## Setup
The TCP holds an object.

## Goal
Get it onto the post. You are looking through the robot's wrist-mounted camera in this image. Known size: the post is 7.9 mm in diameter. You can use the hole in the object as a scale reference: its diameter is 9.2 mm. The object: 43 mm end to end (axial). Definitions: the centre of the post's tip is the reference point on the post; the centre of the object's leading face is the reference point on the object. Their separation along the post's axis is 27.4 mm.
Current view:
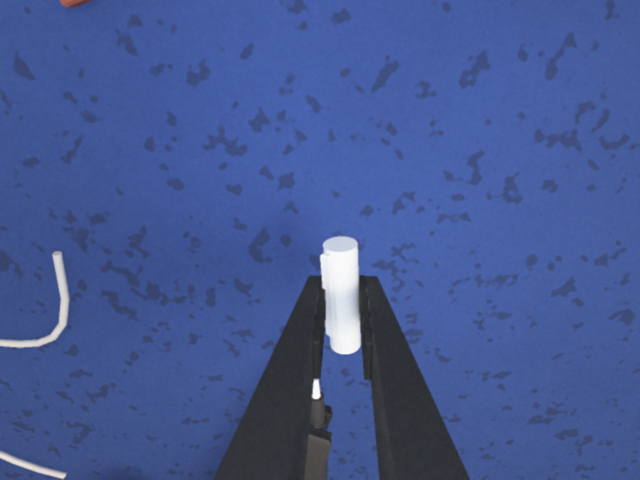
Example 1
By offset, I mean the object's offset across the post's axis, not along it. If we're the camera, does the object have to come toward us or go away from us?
away from us
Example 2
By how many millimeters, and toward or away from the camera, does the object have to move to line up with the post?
14 mm away from the camera.
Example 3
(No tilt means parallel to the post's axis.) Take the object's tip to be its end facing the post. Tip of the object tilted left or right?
Right
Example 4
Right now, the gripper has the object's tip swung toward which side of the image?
Right
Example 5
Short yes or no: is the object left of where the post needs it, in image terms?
No
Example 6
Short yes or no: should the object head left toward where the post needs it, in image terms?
Yes
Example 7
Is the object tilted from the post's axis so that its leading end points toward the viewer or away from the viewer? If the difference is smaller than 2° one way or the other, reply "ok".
Away
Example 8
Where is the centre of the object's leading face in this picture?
[345, 344]
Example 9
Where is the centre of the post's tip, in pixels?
[315, 379]
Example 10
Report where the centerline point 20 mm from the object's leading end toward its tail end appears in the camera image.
[343, 300]
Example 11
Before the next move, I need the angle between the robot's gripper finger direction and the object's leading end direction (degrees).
82
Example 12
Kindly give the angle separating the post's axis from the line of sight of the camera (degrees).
52
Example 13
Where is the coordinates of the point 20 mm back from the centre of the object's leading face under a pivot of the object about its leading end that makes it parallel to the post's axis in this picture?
[345, 296]
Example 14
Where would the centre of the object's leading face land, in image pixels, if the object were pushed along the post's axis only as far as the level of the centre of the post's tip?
[344, 402]
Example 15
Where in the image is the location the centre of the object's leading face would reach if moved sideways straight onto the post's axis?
[314, 324]
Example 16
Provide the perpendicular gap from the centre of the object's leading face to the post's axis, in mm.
19
